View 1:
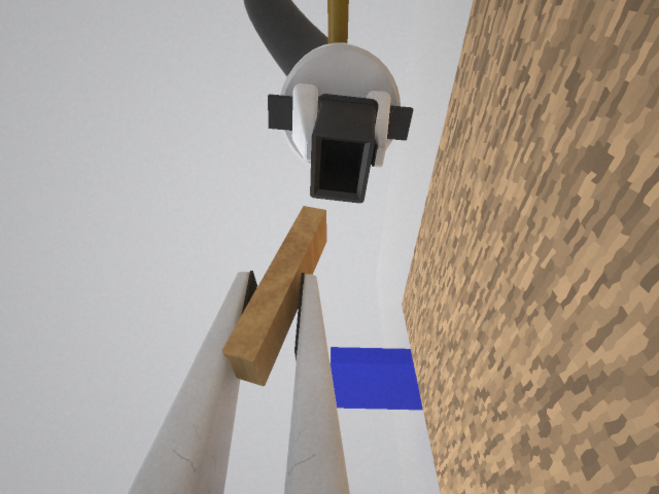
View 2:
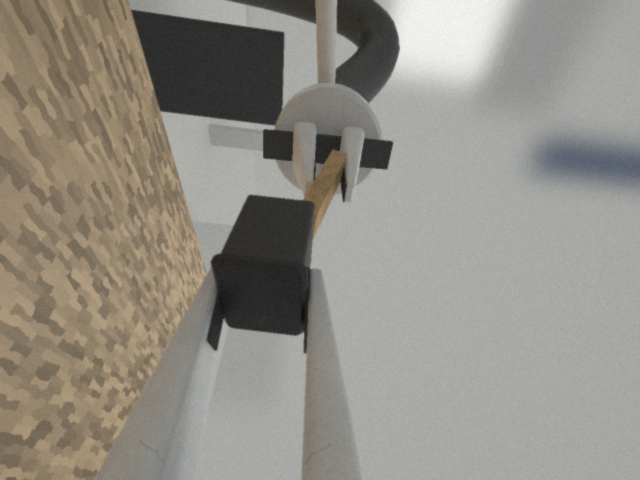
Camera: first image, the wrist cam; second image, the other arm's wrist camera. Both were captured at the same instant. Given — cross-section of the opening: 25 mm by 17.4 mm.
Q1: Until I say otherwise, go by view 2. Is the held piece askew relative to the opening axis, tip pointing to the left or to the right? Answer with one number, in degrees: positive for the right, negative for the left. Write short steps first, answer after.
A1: Tip at (305, 225)
50 mm back along its center line: (332, 174)
If it were straight, that would be at (316, 172)
The difference has a component of 15.9 px to the right
At about 1.69 px/mm, that's 15.9 / 1.69 = 9.4 mm
Its tail end leans asin(9.4 / 50) = 11° that way, so its tip points to the left
=> -11

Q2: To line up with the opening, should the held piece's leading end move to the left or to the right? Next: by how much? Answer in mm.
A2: 9.2 mm left

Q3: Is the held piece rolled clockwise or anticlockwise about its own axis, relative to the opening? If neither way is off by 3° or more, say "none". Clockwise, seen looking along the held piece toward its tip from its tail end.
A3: anticlockwise

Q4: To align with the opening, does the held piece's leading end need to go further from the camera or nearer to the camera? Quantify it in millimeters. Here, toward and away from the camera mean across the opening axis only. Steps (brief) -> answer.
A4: View 2: tip at (305, 225), opening at (281, 231)
View 1: tip at (316, 223), opening at (339, 170)
Let g be the gap along the axis, d the offset away from view 2's camera, and s the offset to the right in view 2
s ≈ 9.2 mm
In view 2 it looks 5.9 mm out along the axis: 0.67 g - 0.74 d + 0.04 s = 5.9
In view 1 it looks 22.3 mm out along the axis: 0.55 g + 0.82 d + 0.16 s = 22.3
Solving: g = 20.9 mm, d = 11.4 mm
=> 11.4 mm nearer
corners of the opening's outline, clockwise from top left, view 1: (321, 141), (364, 146), (356, 196), (318, 191)
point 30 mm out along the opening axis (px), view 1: (333, 216)
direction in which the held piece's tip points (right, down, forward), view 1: [0.29, -0.69, 0.67]
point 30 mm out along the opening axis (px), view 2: (293, 190)
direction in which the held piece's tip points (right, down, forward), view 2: [-0.28, 0.63, -0.72]
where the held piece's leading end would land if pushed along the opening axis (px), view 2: (298, 256)
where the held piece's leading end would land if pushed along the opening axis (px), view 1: (321, 192)

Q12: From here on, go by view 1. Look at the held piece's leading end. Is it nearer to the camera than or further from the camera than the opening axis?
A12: further

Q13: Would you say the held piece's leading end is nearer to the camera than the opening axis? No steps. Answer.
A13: no
